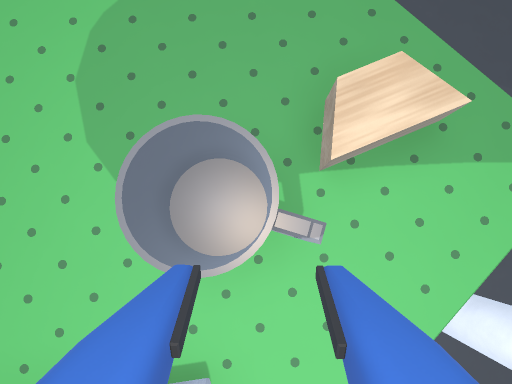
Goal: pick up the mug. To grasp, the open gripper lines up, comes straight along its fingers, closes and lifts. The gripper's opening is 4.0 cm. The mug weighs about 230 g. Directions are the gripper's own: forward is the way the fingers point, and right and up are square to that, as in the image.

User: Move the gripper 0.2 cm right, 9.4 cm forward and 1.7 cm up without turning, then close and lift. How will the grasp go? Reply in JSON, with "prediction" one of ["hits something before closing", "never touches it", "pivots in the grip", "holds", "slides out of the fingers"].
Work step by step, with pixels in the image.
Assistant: Open fingertips: [228, 150] and [295, 150]
Their height above the table: 6.4 cm
Way in: clear.
The fingers overlap it by 3.2 cm from their tips.
Width at the pads: 1.6 cm
Once gripped, the pads press on it about 10° from head-on.
Weight: about 230 g
Center of mass: [220, 205]
The pads can hold that.
Answer: {"prediction": "holds"}
